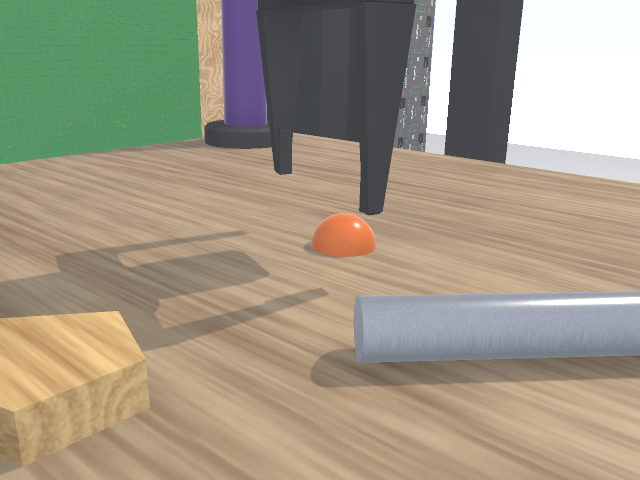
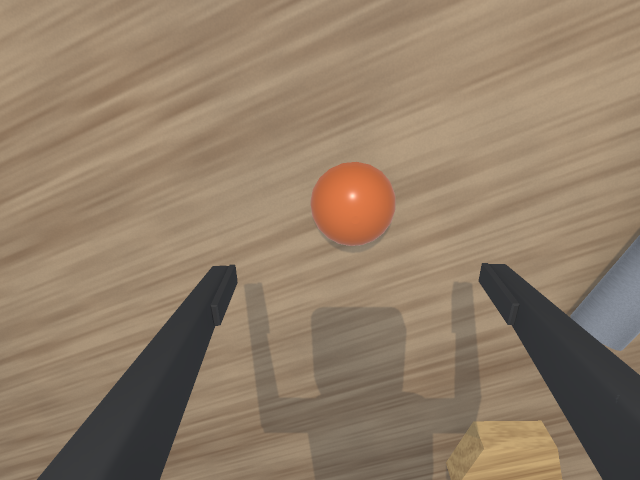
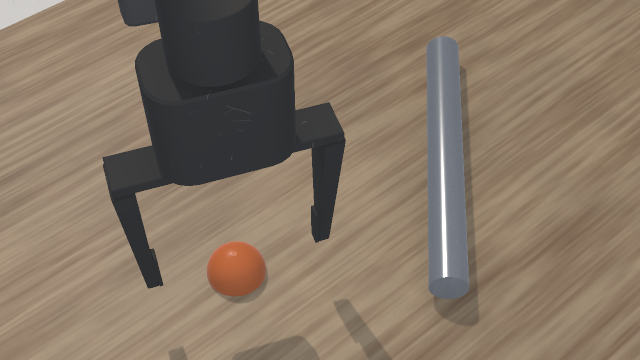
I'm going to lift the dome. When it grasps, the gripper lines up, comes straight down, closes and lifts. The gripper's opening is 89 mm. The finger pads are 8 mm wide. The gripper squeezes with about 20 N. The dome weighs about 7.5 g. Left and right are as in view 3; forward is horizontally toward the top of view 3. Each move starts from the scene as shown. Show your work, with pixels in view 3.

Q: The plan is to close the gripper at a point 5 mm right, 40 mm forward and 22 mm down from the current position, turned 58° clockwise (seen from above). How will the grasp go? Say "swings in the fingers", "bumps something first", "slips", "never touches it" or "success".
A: Open fingertips: [201, 190] and [308, 263]
Their height above the table: 11 mm
Way in: clear.
Between the pads: nothing. They close 8 mm to the side of it.
Answer: never touches it

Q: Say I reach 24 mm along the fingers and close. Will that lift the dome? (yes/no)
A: Open fingertips: [168, 303] and [313, 261]
Their height above the table: 9 mm
Way in: clear.
The fingers overlap it by 6 mm from their tips.
They meet a corner or a slope.
That's too steep for friction to hold.
Answer: no

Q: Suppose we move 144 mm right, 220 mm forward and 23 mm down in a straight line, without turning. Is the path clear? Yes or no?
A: Path of the gripper's tip: [239, 258] to [450, 35]
Height above the table: 33 mm to 10 mm
After 136 mm, a finger hits the solid steel rod at [436, 112].
Answer: No
